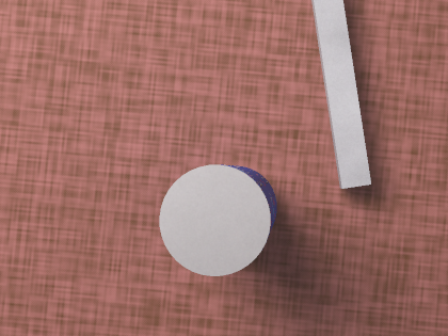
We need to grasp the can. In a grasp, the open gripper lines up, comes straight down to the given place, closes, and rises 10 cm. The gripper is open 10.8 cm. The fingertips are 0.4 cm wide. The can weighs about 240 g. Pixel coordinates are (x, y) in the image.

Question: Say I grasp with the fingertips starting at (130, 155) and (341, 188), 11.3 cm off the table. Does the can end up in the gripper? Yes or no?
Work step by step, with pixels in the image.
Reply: Way in: clear.
The fingers overlap it by 2.1 cm from their tips.
They meet a corner or a slope.
That's too steep for friction to hold.
Answer: No
